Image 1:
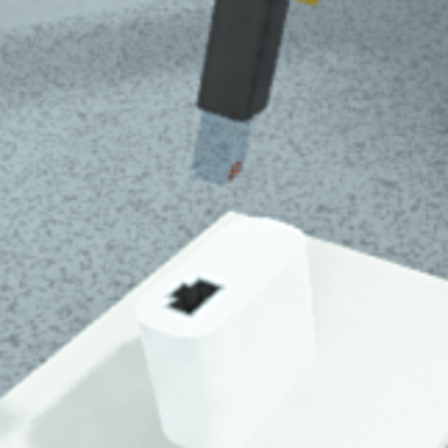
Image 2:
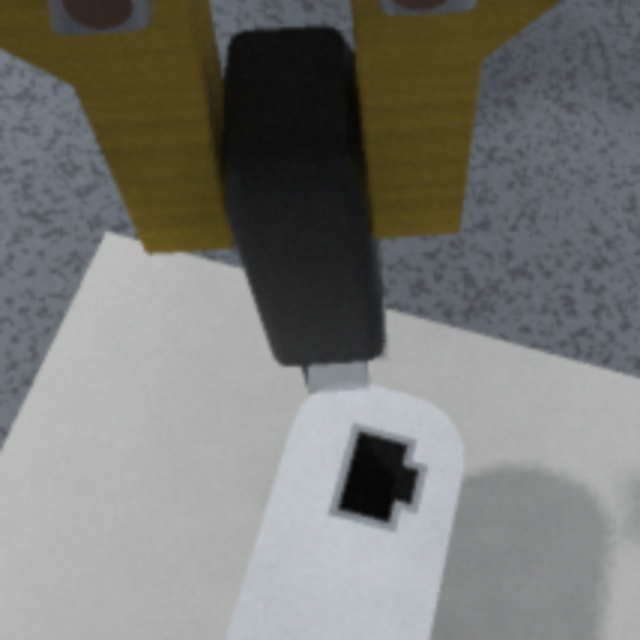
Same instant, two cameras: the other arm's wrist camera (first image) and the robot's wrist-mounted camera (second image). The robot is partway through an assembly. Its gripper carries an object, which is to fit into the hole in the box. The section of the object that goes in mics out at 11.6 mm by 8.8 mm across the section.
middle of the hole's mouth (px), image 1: [194, 296]
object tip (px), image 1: [219, 174]
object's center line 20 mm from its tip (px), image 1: [236, 84]
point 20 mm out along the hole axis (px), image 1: [181, 226]
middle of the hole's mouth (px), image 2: [373, 476]
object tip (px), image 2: [337, 341]
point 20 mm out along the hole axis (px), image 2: [400, 390]
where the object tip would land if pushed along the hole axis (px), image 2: [299, 492]
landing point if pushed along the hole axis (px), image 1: [237, 295]
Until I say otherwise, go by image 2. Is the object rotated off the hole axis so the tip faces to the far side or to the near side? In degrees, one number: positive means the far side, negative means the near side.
19
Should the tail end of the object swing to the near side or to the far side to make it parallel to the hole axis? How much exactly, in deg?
19 deg to the far side
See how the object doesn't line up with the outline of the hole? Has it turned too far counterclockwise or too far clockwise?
counterclockwise
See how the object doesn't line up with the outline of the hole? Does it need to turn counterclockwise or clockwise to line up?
clockwise
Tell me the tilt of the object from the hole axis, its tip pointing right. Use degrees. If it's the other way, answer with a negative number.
8
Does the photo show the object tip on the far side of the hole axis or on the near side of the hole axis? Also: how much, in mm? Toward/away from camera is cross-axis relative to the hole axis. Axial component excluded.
5 mm to the near side
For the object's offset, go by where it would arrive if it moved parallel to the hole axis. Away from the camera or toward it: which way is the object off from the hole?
toward
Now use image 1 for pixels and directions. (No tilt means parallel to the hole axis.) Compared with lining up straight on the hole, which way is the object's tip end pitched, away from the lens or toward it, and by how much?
Toward the lens, 8°
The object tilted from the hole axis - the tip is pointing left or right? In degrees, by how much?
18 deg left
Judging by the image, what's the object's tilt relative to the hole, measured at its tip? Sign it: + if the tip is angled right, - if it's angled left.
-18°
